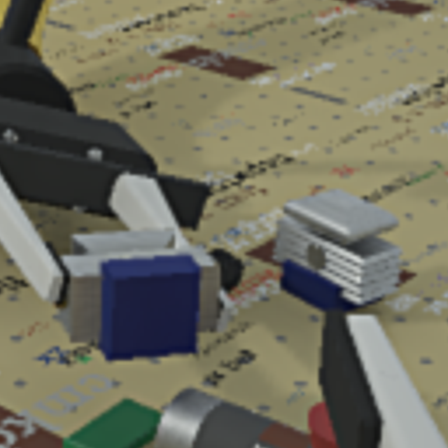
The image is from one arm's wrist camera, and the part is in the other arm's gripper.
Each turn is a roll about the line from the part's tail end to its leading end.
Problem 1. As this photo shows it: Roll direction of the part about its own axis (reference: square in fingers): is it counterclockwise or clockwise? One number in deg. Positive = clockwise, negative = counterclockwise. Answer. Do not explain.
-15
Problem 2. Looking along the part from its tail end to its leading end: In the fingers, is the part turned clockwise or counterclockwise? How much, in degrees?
15 degrees clockwise
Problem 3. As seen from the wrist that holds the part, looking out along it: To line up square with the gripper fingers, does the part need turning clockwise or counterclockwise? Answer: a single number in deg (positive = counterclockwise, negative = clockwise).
15
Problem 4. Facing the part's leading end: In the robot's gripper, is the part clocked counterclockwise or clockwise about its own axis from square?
Counterclockwise
